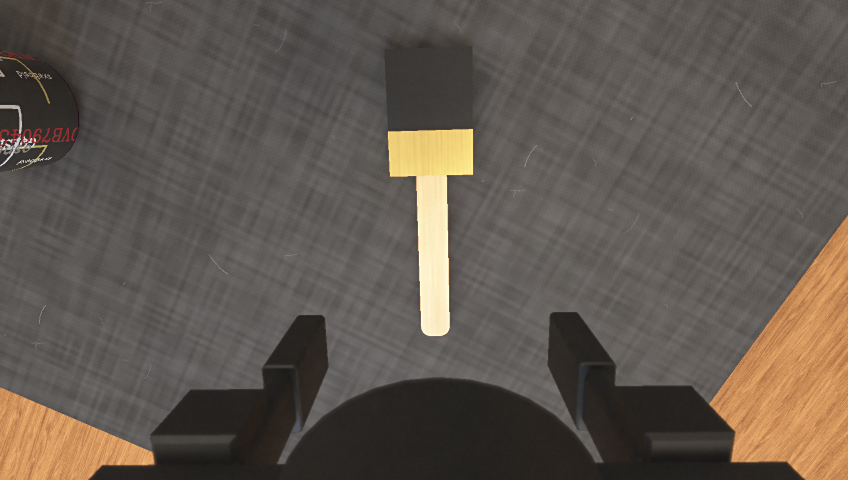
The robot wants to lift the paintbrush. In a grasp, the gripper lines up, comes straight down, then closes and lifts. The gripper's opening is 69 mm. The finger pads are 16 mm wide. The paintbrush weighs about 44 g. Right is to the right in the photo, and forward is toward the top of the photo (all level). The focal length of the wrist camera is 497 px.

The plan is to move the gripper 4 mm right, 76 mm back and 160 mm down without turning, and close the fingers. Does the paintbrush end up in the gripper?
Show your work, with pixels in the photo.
Open fingertips: (389, 340) and (493, 339)
Their height above the table: 3 mm
Way in: clear.
The fingers overlap it by 9 mm from their tips.
They only catch its edge, so the first finger pushes it aside.
Answer: No.

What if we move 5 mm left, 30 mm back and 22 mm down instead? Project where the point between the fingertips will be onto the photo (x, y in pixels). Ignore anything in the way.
(423, 390)

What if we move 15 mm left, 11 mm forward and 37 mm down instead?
(397, 271)

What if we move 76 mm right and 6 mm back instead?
(680, 359)
